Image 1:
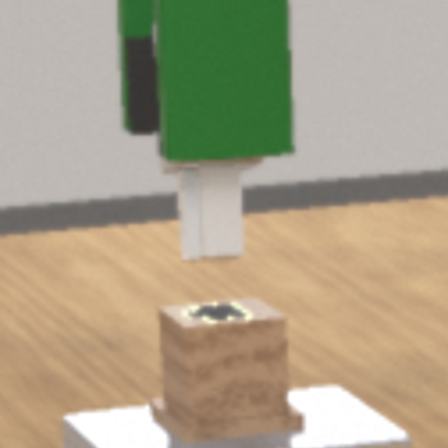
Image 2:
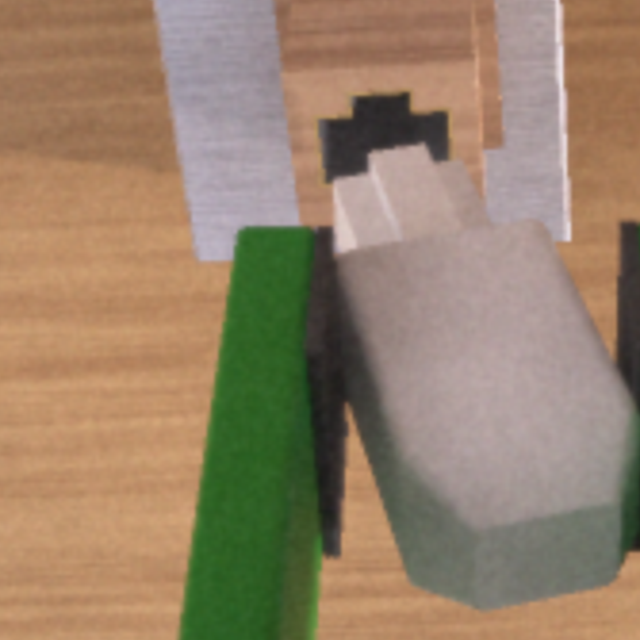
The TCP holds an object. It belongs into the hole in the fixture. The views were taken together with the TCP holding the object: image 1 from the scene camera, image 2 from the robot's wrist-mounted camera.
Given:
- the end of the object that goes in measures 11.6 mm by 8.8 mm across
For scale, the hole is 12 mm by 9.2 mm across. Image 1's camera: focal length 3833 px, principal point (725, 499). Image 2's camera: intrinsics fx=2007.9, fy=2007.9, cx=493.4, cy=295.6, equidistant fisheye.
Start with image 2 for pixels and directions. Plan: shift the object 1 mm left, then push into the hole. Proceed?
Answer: Not yet. Tilt the object's rear end 15° left and 2° closer to the camera, pivoting on its tip. Twist it 3° counterclockwise, as seen from its rear end. Then make that move, and push it straight in.
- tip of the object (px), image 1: (217, 259)
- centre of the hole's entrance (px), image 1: (221, 312)
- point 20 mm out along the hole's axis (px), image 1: (215, 192)
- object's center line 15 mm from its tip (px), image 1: (212, 168)
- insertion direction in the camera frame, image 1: [0.02, 0.97, 0.25]
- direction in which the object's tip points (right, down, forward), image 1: [0.05, 1.00, 0.00]
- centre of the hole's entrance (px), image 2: (385, 147)
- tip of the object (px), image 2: (398, 197)
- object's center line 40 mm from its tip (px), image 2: (524, 502)
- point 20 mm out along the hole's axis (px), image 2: (378, 270)
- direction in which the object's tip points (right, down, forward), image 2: [-0.27, -0.60, 0.75]
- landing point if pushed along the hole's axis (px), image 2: (400, 147)
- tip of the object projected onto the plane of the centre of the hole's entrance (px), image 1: (220, 310)
